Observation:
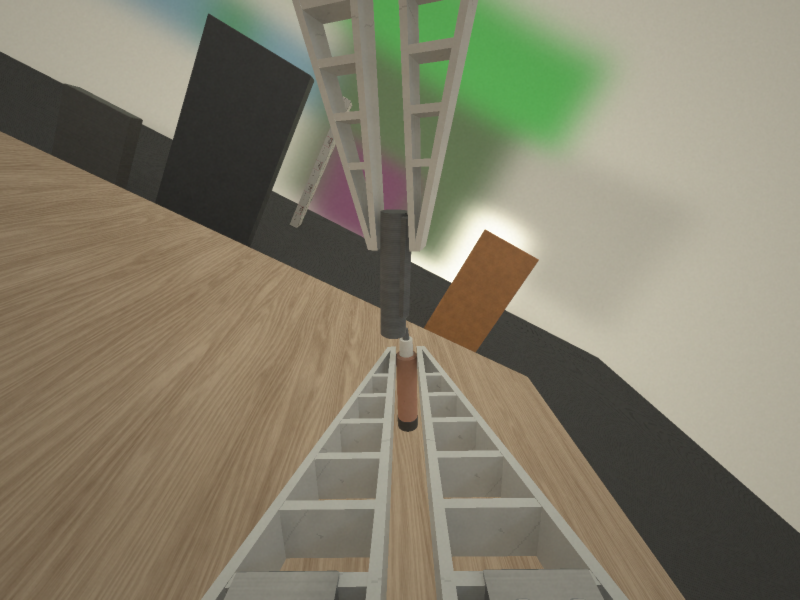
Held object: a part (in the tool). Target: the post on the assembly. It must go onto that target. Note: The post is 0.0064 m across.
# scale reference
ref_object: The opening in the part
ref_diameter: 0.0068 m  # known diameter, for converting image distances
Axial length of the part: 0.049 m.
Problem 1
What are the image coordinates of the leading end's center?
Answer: (393, 333)
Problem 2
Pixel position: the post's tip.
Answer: (405, 328)
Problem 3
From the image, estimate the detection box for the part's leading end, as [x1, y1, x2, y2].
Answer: [380, 327, 405, 339]
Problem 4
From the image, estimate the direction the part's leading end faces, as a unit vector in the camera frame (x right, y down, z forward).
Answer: [-0.02, 0.92, 0.39]
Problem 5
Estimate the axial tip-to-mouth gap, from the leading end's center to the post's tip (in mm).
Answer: 2.8
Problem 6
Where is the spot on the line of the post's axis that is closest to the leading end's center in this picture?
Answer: (405, 322)
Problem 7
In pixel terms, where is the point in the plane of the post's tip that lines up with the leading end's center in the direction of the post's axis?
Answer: (393, 339)
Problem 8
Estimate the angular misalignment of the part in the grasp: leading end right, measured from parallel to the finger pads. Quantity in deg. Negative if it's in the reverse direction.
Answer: -4
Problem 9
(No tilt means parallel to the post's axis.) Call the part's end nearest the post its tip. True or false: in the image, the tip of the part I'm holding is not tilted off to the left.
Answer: False
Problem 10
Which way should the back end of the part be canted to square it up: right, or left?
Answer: It should be canted left.
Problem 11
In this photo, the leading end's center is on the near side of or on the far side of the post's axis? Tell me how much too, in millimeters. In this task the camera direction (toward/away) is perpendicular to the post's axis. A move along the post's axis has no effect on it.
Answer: 9.7 mm to the near side
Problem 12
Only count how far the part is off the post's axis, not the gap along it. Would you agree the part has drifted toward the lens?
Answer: Yes
